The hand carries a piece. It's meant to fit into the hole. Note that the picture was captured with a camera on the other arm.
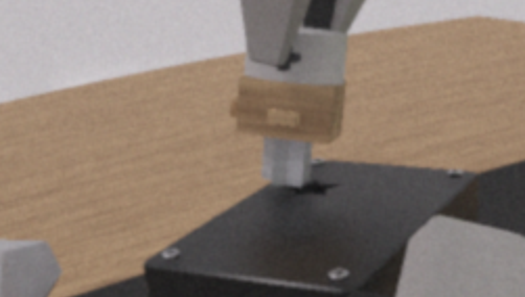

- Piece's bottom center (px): [285, 181]
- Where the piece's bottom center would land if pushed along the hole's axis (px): [286, 187]

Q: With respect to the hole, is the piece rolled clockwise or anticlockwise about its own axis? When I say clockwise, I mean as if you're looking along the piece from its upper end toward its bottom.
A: Anticlockwise

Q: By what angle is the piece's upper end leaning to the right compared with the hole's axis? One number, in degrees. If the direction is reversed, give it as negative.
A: 8.0
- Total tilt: 8.2°
